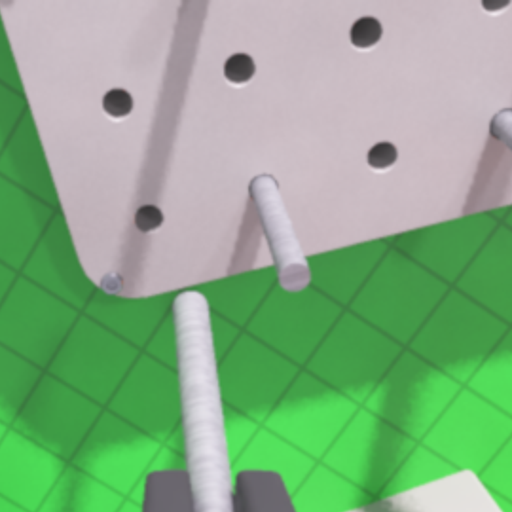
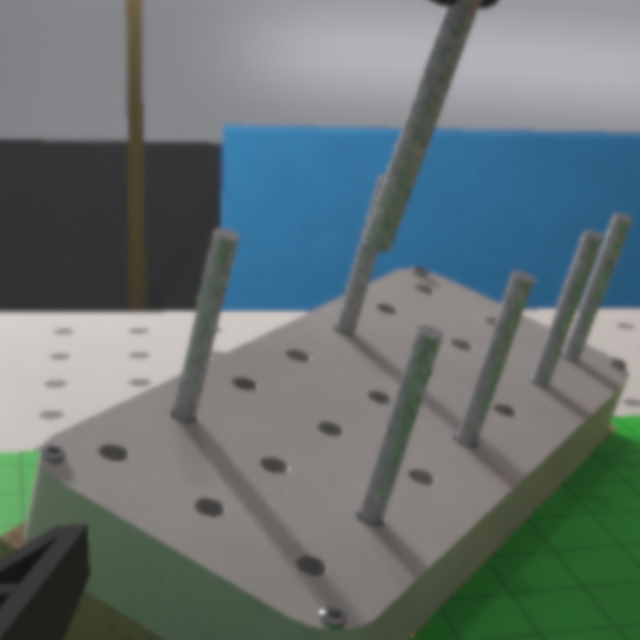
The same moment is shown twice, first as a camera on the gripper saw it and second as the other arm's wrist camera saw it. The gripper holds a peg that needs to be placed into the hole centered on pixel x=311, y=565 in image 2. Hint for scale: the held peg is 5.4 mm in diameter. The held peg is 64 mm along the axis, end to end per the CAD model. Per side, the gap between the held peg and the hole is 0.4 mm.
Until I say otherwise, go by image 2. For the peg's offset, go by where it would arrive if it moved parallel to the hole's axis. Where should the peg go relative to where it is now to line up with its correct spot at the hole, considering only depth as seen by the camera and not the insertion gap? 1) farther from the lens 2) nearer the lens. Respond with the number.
2
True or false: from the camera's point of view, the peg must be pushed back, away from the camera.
False
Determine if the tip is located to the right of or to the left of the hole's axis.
Left
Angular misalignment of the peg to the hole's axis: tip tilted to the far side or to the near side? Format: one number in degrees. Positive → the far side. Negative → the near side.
3
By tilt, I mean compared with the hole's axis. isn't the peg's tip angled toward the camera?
no
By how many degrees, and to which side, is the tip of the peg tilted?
3° to the left
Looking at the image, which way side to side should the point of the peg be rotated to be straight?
Right
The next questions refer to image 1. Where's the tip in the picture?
[190, 307]
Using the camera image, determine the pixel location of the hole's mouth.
[148, 219]
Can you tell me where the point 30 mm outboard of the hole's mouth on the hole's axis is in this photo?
[152, 276]
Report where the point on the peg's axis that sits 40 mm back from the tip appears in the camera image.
[207, 466]
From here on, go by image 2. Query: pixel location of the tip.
[377, 244]
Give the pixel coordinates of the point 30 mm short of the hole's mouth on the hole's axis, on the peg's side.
[349, 437]
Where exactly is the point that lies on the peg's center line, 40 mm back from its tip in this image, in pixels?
[450, 40]
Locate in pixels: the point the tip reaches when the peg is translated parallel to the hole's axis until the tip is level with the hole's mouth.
[293, 530]
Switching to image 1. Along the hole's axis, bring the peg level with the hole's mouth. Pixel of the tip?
[171, 171]
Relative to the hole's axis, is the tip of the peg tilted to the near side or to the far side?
Near side
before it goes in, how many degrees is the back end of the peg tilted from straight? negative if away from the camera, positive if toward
-4°
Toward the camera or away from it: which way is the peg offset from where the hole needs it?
Toward
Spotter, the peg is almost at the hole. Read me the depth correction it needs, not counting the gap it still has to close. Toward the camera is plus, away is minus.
-9.7 mm
